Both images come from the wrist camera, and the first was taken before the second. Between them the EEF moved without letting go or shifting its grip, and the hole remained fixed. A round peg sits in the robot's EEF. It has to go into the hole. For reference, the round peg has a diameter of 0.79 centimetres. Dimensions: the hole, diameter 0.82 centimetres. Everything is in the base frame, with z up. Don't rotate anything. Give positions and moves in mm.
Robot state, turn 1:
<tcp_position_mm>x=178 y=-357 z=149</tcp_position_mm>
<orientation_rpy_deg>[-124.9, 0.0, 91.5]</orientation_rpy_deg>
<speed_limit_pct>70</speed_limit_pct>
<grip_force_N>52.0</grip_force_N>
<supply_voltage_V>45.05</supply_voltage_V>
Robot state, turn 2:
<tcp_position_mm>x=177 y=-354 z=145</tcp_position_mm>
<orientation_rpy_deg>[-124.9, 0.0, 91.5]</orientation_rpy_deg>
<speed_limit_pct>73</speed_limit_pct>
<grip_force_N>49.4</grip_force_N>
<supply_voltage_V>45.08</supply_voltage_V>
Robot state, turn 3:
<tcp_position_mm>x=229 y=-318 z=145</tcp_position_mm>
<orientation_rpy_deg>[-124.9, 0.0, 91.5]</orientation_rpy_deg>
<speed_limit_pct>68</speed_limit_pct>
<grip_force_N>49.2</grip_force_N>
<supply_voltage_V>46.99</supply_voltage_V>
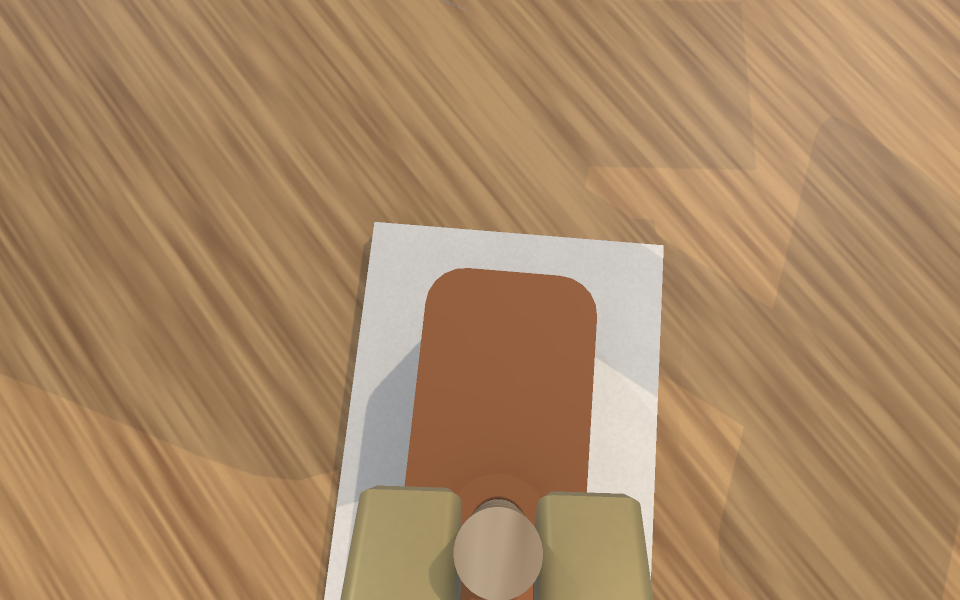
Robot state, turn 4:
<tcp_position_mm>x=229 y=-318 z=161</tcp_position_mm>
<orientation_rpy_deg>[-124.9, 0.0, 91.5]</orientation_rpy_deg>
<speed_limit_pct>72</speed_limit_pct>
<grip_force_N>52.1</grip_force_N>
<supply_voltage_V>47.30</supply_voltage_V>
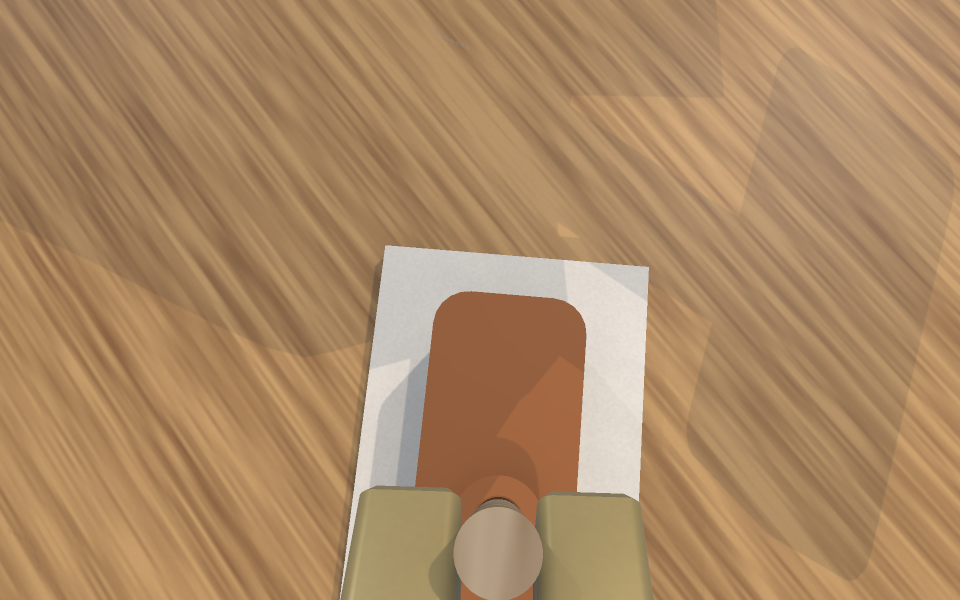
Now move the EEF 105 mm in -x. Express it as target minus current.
x=-105 y=0 z=0
